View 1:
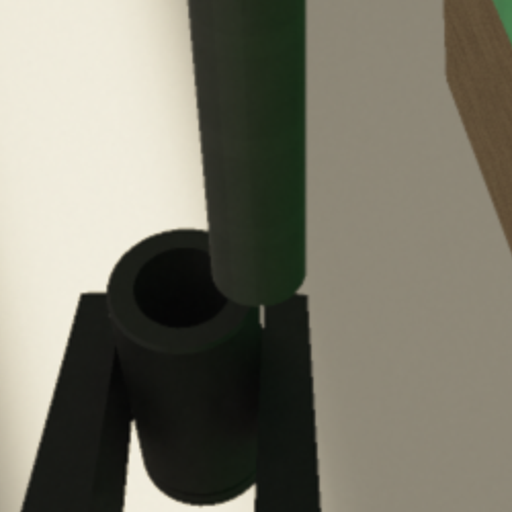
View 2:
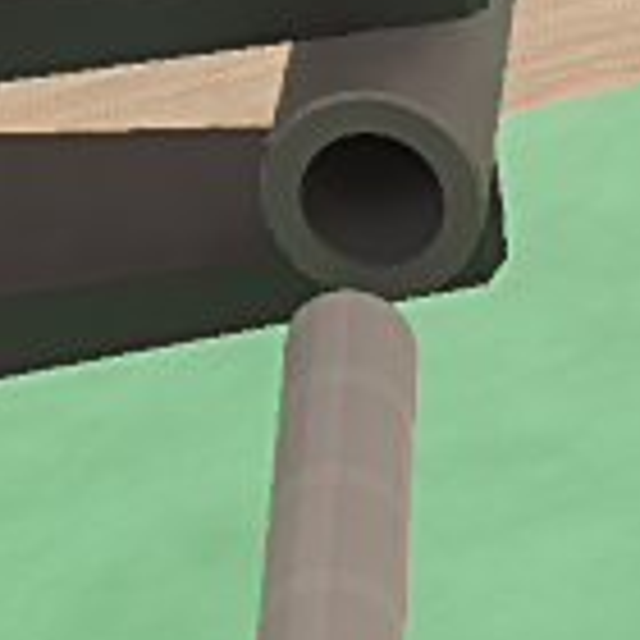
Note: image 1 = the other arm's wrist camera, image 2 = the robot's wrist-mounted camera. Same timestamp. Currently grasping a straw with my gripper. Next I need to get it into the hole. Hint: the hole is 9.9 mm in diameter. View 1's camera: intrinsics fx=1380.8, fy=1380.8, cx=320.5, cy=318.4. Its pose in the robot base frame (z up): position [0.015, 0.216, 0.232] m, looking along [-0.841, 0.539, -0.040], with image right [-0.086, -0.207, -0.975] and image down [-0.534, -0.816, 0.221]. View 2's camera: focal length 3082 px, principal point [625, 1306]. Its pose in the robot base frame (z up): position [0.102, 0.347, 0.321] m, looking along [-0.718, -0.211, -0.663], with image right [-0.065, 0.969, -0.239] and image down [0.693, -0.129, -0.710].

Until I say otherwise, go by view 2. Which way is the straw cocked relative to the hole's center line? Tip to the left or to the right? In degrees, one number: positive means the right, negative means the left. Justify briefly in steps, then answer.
Tip at [351, 350]
20 mm back along its center line: [339, 522]
If it were straight, that would be at [320, 521]
The difference has a component of 18.8 px to the right
At about 15.66 px/mm, that's 18.8 / 15.66 = 1.2 mm
Its rear end leans asin(1.2 / 20) = 3° that way, so its tip points to the left
Answer: -3
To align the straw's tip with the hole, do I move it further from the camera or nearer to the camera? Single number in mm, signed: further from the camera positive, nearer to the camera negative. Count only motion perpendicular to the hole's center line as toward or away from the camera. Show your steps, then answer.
View 2: tip at [351, 350], hole at [372, 201]
View 1: tip at [259, 269], hole at [182, 287]
Let g be the gap along the axis, d the offset away from view 2's camera, and s the offset to the right in view 2
s ≈ 0.4 mm
In view 2 it looks 9.8 mm out along the axis: 0.5 g + 0.87 d = 9.8
In view 1 it looks 0.7 mm out along the axis: 0.58 g - 0.35 d + 0.74 s = 0.7
Solving: g = 5.6 mm, d = 8.1 mm
Answer: -8.1
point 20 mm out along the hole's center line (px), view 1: [164, 158]
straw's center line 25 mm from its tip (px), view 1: [250, 77]
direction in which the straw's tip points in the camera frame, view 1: [-0.01, 0.60, 0.80]
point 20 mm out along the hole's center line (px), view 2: [342, 364]
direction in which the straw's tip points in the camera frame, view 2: [-0.02, -0.76, 0.65]
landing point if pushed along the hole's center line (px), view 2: [359, 307]
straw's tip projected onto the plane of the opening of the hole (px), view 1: [261, 301]
